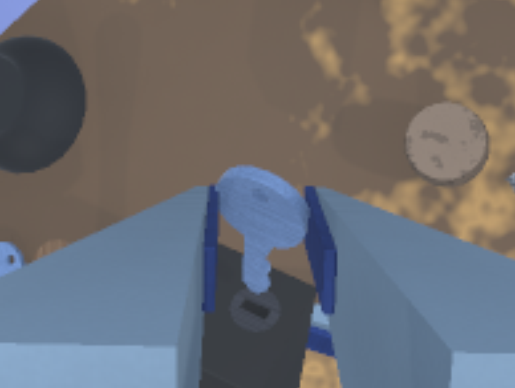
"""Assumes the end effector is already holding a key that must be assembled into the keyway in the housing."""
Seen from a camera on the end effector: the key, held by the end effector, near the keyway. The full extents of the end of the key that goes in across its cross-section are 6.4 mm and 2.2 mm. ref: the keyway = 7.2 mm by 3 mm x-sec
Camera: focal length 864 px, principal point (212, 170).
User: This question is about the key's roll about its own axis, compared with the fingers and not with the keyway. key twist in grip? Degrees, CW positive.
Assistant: +27°

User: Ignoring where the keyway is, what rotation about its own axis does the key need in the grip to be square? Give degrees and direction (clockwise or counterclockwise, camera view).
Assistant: 27° counterclockwise
